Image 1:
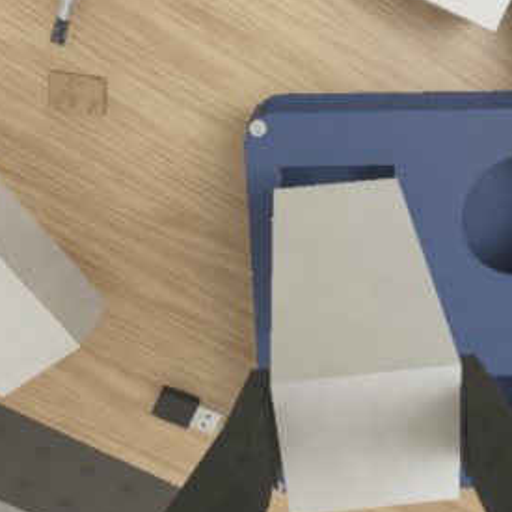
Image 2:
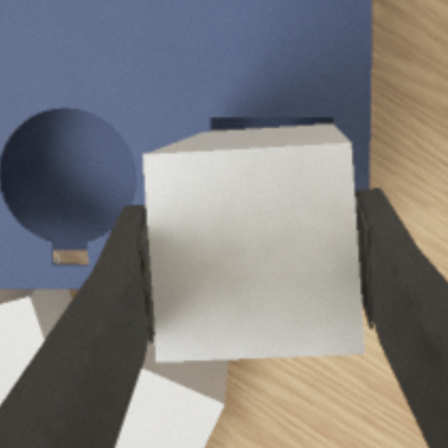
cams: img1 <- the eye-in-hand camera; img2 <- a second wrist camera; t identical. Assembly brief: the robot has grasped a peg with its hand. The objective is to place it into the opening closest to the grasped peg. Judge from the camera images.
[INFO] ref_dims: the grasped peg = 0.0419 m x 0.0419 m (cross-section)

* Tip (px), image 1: [339, 238]
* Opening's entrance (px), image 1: [338, 220]
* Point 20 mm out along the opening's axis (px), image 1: [339, 237]
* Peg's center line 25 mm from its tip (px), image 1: [345, 274]
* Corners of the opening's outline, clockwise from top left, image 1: [280, 166], [394, 164], [393, 270], [284, 273]
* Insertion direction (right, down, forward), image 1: [-0.04, -0.37, 0.93]
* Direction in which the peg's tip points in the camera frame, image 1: [-0.08, -0.50, 0.86]
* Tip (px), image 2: [272, 193]
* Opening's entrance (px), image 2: [271, 177]
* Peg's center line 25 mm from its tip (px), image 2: [268, 203]
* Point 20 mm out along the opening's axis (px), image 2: [272, 192]
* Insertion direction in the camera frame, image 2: [0.04, -0.14, 0.99]
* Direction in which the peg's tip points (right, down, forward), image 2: [0.08, 0.01, 1.00]
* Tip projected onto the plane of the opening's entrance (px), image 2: [271, 177]
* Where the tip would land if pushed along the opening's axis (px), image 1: [338, 220]
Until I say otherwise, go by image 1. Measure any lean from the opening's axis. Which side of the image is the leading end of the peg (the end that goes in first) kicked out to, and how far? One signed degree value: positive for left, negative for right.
2.0°
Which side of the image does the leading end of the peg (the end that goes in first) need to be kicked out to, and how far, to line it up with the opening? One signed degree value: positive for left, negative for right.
-2.0°
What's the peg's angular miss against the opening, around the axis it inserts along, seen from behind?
3.7 degrees counterclockwise
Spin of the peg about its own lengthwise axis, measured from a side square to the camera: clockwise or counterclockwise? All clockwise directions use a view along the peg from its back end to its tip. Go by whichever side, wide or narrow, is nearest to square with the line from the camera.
Clockwise
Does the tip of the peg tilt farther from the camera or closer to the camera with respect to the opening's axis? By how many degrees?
8.6° closer
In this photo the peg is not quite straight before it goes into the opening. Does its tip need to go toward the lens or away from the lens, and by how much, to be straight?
Away from the lens, 8.6°
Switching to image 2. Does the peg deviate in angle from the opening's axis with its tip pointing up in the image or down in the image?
Down
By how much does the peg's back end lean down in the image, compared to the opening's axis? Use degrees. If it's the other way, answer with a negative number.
-8.5
